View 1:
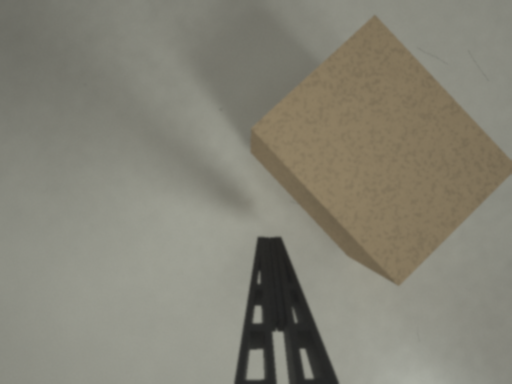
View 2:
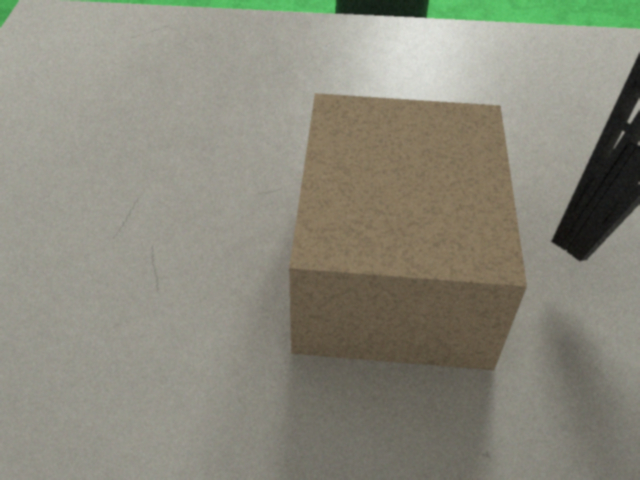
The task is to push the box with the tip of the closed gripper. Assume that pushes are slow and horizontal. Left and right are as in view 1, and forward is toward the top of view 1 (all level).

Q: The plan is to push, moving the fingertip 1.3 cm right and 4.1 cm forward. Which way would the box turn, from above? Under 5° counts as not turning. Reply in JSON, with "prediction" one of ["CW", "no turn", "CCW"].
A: {"prediction": "CW"}

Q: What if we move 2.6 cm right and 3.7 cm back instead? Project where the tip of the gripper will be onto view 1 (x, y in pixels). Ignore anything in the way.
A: [323, 319]

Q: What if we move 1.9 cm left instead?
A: [229, 242]
